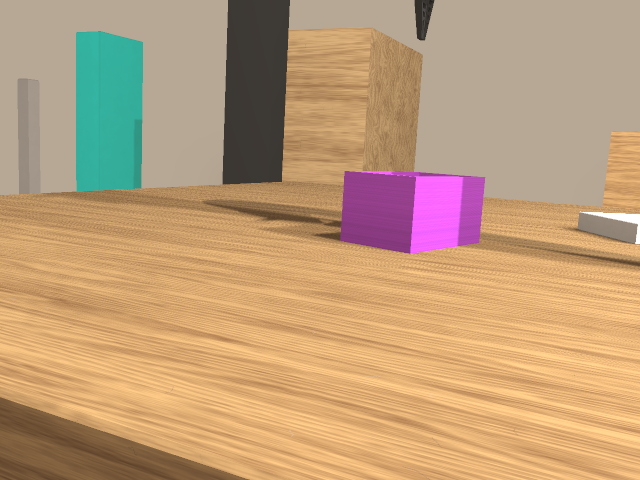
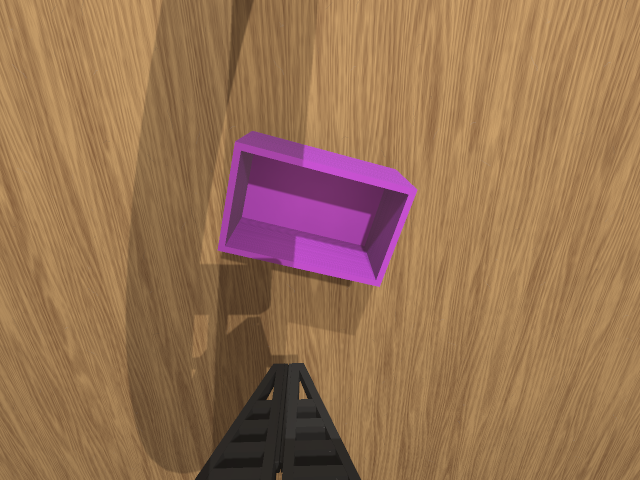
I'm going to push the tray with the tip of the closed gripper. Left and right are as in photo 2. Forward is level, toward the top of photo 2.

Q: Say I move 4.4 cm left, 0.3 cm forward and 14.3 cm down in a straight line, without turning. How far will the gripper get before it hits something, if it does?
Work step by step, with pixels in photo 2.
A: Path of the gripper's tip: (288, 368) to (238, 211)
Height above the table: 16.7 cm to 2.4 cm
After 12.4 cm, a finger hits the tray at (227, 227).
Answer: About 12.4 cm
